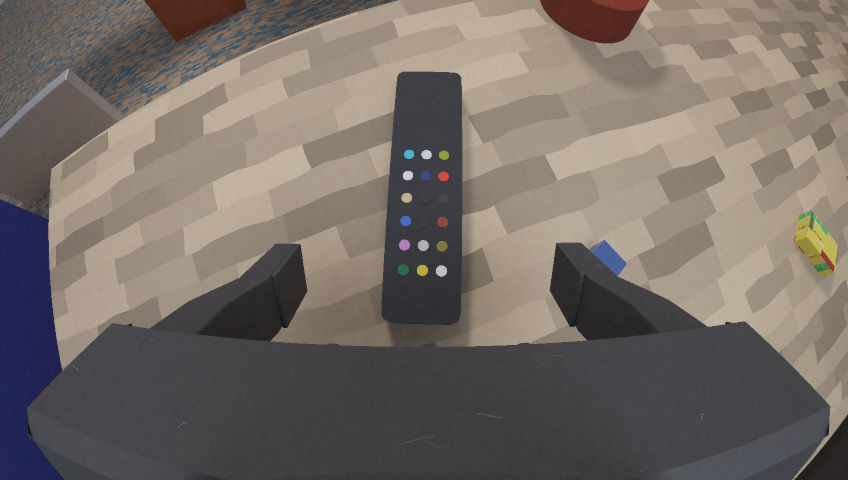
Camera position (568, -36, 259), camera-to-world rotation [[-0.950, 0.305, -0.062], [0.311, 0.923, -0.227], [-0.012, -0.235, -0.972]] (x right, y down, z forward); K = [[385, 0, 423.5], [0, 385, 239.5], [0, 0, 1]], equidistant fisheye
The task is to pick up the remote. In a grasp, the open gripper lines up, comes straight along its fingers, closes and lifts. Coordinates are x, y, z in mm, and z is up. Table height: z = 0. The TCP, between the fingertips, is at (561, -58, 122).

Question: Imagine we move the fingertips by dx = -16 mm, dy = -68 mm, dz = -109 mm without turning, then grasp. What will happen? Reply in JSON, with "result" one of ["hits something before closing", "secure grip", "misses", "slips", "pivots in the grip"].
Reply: {"result": "secure grip"}

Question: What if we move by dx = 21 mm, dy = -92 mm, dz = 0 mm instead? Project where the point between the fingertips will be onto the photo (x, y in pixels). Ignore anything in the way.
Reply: (318, 88)

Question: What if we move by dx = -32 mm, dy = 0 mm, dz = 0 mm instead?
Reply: (508, 241)

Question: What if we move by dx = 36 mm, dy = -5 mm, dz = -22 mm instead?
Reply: (343, 292)

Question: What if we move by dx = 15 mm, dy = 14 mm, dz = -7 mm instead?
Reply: (400, 317)

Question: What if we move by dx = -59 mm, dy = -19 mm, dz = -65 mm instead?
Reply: (518, 221)

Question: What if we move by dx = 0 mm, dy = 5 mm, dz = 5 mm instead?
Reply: (432, 278)

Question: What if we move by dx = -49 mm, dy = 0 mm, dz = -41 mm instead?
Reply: (524, 250)

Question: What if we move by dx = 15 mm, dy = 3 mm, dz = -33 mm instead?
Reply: (399, 296)
